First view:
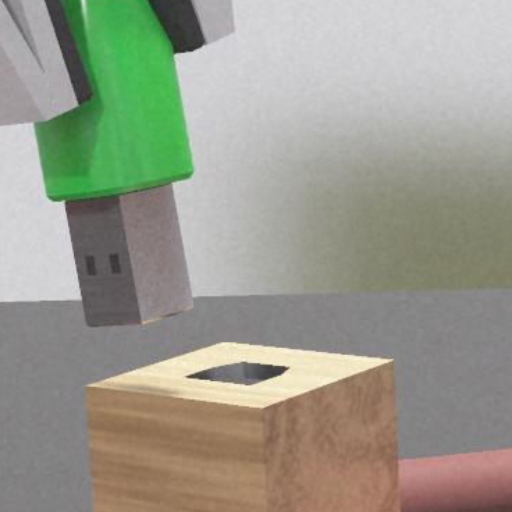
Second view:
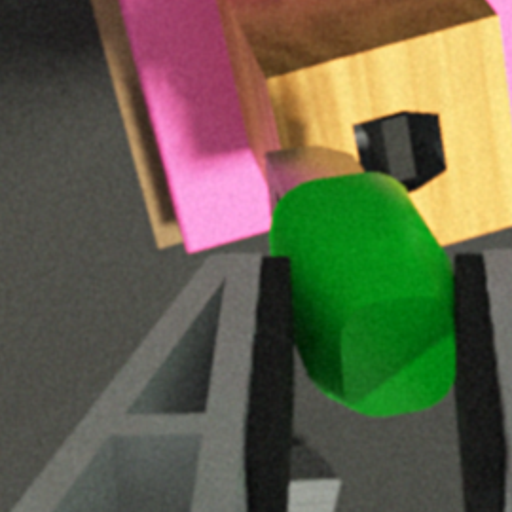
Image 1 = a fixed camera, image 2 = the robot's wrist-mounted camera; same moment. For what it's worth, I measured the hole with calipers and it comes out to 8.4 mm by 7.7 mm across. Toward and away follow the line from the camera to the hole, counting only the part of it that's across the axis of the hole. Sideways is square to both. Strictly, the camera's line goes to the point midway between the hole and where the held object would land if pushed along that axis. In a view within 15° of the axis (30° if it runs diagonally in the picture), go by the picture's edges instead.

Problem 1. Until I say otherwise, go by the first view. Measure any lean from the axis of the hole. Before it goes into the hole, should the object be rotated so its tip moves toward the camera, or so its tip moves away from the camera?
It should be rotated so its tip moves away from the camera.
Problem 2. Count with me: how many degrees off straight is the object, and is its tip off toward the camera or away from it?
5 degrees, toward the camera.
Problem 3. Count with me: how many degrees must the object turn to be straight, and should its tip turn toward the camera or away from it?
5 degrees, away from the camera.
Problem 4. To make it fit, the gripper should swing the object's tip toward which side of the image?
Left
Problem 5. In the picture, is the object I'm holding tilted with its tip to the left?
No
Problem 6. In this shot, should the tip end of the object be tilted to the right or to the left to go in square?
It should be tilted to the left.
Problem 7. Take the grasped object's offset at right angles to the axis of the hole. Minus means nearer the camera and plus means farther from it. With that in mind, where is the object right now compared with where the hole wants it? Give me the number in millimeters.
-4.8 mm
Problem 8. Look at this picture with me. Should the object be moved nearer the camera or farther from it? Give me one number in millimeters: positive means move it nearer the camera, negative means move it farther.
-4.8 mm
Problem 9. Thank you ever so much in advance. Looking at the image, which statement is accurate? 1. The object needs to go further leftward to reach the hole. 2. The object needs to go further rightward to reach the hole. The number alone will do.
2
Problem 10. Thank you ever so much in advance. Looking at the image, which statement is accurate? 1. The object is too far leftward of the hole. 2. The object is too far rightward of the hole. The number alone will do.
1
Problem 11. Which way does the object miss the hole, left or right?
left
